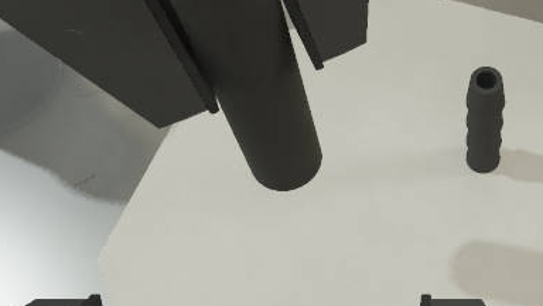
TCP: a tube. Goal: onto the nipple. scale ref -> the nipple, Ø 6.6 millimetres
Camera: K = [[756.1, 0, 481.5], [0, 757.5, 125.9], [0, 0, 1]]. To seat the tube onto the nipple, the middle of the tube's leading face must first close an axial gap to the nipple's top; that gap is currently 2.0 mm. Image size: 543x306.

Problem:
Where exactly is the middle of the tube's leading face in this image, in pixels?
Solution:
(286, 159)
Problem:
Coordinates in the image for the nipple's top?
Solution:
(486, 80)
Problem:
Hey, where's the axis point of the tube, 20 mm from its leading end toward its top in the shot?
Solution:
(259, 87)
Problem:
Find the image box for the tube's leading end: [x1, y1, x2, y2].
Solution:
[250, 128, 322, 192]
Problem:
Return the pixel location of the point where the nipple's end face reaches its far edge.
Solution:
(482, 66)
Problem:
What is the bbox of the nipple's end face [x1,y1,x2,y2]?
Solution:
[470, 66, 502, 94]
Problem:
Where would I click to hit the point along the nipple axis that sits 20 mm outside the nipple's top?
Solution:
(489, 3)
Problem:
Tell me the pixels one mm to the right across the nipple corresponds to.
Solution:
6.2
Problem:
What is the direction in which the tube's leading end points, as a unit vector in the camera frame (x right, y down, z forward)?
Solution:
[-0.06, 0.49, 0.87]
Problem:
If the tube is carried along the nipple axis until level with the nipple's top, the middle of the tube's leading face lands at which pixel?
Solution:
(289, 165)
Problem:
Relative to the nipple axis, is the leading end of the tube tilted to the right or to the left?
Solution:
Left
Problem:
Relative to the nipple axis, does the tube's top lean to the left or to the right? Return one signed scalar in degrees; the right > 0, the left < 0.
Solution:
2.7
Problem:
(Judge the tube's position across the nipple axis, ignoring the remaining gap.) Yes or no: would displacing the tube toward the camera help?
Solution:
No
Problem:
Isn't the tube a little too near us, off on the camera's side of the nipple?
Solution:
Yes
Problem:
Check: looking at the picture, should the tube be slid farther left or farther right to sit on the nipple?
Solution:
Farther right
